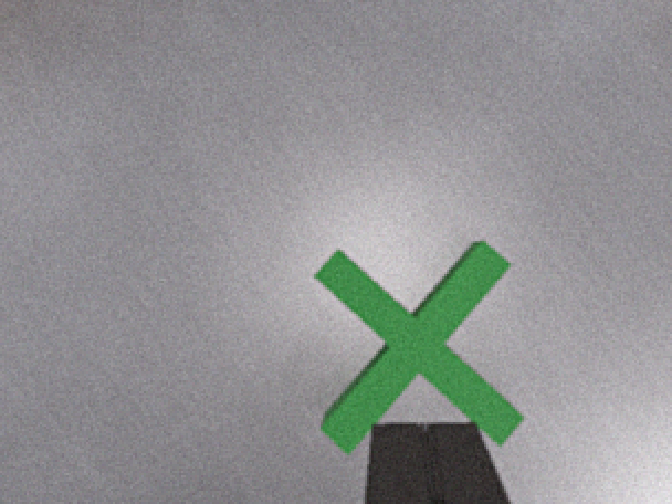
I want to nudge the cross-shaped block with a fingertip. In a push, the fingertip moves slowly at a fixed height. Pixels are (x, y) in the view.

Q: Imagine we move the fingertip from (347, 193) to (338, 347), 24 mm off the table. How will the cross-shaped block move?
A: It slides, and turns counterclockwise by about 35° (seen from above).

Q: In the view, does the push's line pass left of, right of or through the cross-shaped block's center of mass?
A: Left of it

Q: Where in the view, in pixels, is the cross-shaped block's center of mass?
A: (415, 341)

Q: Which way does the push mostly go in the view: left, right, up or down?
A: down
